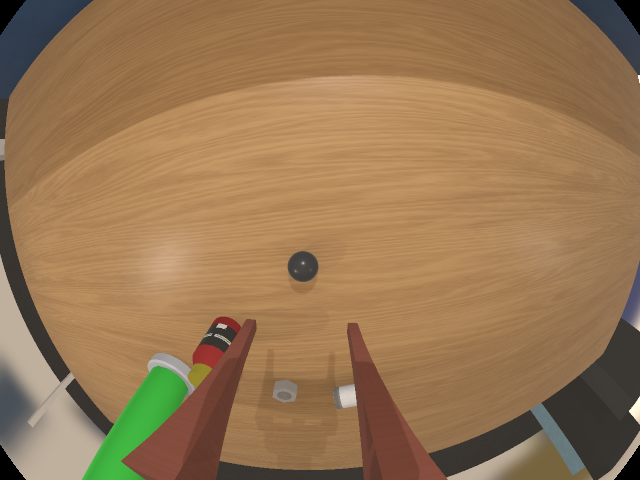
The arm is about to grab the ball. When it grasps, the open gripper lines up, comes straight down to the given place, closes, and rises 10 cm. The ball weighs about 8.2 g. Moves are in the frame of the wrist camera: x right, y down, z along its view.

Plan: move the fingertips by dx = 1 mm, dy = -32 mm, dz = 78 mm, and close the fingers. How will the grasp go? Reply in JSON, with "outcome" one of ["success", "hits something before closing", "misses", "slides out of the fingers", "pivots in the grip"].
{"outcome": "success"}

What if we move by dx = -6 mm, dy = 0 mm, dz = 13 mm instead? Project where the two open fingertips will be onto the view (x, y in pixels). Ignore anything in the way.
(252, 317) and (336, 321)

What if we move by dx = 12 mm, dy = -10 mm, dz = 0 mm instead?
(272, 311) and (365, 313)

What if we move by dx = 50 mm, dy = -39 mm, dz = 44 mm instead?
(328, 261) and (400, 262)
